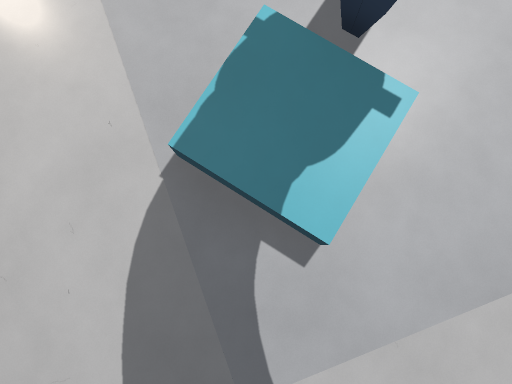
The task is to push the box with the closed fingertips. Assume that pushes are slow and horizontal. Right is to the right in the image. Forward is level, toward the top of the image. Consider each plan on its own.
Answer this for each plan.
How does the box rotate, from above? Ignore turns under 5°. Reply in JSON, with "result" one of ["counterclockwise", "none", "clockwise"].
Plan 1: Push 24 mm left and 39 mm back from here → {"result": "none"}
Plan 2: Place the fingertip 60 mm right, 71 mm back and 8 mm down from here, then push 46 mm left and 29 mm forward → {"result": "counterclockwise"}
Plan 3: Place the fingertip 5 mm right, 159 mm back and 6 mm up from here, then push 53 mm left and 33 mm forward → {"result": "clockwise"}
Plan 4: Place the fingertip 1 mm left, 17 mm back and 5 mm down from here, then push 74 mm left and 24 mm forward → {"result": "counterclockwise"}
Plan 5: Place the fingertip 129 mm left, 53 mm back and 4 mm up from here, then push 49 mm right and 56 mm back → {"result": "counterclockwise"}
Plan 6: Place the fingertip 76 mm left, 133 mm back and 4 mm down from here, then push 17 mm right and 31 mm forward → {"result": "none"}
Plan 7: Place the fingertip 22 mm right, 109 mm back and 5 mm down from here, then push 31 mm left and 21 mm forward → {"result": "none"}
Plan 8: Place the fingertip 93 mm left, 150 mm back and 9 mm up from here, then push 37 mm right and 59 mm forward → {"result": "none"}
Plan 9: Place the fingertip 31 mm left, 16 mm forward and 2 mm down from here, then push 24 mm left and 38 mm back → {"result": "counterclockwise"}
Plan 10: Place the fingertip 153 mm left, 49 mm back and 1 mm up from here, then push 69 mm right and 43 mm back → {"result": "counterclockwise"}
